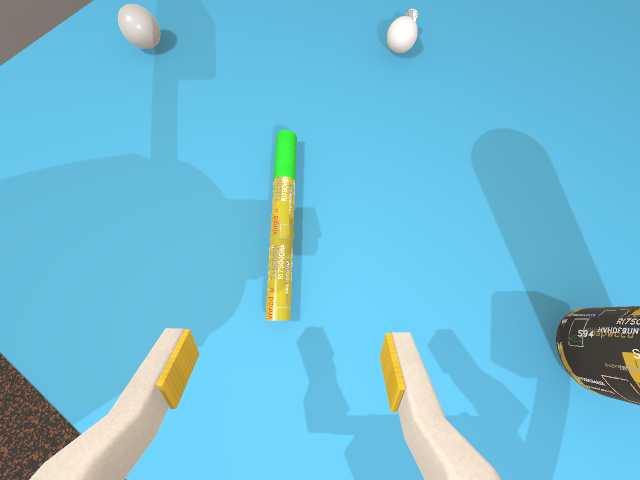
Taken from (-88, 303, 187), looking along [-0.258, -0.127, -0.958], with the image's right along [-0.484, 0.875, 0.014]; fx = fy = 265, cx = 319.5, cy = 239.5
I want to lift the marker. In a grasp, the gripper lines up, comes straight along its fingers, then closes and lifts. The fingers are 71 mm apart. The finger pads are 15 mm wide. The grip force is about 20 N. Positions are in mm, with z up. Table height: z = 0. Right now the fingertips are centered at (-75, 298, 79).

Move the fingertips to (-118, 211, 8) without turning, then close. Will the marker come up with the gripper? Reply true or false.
false

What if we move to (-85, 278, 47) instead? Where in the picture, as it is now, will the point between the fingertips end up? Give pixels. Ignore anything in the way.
(271, 300)
